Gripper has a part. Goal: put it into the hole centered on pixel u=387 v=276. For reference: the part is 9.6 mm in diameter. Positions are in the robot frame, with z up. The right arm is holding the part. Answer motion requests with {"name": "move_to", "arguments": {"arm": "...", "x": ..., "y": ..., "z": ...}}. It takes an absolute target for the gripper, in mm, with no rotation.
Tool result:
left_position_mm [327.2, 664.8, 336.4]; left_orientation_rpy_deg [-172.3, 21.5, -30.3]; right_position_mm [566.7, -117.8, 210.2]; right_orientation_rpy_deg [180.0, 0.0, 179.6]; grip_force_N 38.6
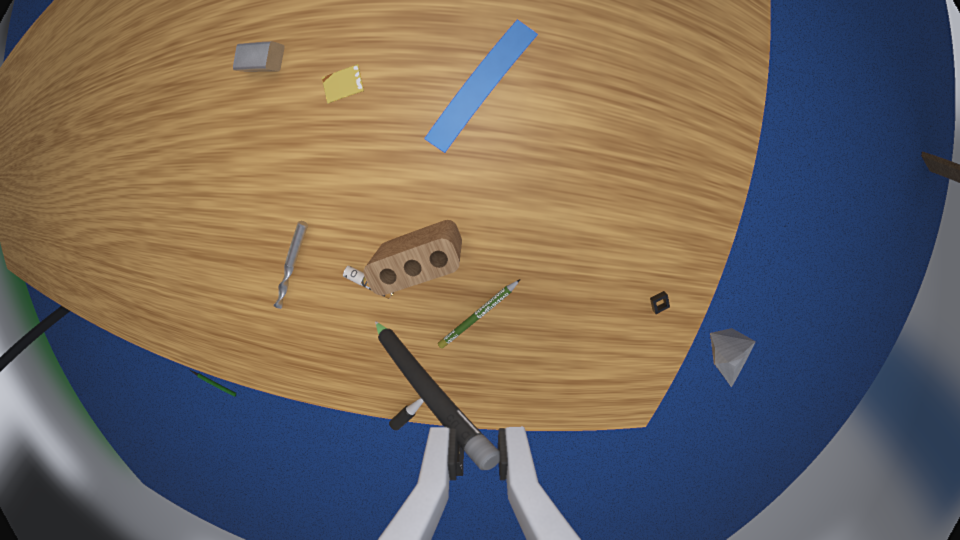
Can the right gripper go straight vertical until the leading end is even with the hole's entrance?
{"name": "move_to", "arguments": {"arm": "right", "x": 566.7, "y": -117.8, "z": 169.6}}
